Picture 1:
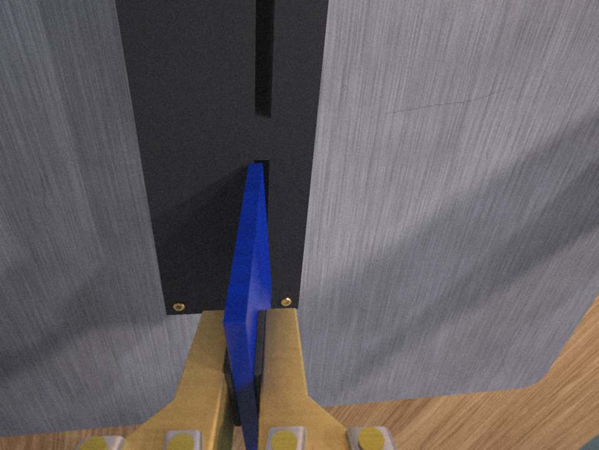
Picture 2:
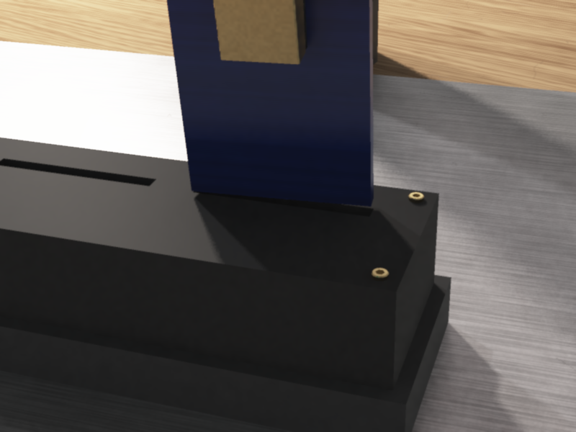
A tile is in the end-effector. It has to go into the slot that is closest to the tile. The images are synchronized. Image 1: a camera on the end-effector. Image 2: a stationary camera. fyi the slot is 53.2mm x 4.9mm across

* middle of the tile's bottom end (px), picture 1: (261, 230)
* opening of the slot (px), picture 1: (260, 227)
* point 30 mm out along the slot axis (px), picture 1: (265, 286)
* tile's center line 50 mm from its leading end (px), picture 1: (251, 345)
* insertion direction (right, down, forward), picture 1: [-0.13, -0.57, 0.81]
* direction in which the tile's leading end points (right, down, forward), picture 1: [-0.03, -0.57, 0.82]
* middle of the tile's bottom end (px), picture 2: (281, 195)
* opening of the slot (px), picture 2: (281, 200)
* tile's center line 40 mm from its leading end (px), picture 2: (272, 68)
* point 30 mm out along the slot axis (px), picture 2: (278, 102)
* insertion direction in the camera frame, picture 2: [0.02, 0.88, 0.48]
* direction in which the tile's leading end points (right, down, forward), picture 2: [0.05, 0.82, 0.57]
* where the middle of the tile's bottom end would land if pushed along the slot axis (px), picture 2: (281, 199)
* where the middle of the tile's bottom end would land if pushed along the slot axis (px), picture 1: (261, 227)
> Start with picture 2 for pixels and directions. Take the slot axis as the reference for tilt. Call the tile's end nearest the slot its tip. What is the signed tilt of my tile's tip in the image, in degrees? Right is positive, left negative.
1.9°
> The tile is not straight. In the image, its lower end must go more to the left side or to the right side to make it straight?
left
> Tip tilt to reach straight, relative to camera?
5.7° toward the camera.
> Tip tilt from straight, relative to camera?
5.7° away from the camera.
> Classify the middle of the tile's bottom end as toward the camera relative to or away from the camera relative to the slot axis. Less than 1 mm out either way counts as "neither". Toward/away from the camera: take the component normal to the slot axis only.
neither
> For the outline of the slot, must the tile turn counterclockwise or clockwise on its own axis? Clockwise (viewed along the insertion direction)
clockwise
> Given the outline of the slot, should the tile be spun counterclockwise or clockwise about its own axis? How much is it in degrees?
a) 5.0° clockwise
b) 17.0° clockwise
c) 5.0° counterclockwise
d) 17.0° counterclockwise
a
